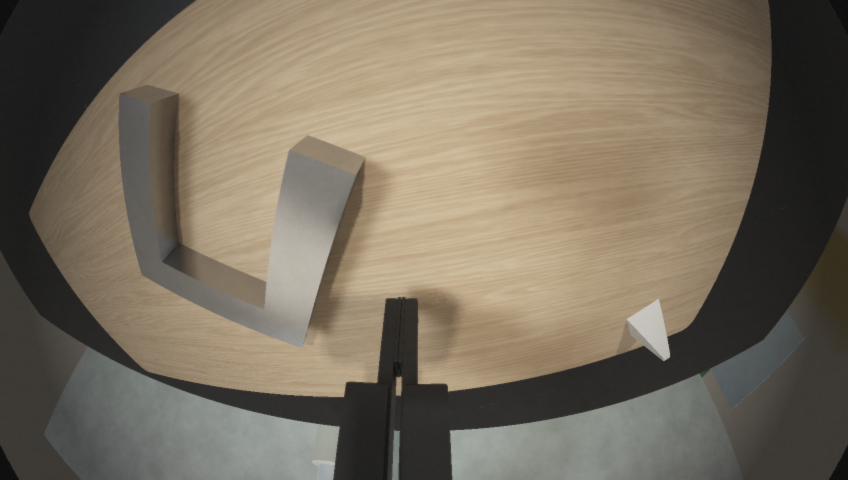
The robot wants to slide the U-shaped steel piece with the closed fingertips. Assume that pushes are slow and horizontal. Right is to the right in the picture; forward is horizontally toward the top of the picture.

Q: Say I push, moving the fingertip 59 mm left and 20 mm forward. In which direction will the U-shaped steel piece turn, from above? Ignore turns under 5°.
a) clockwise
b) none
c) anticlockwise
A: b

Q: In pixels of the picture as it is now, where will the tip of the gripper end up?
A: (276, 273)
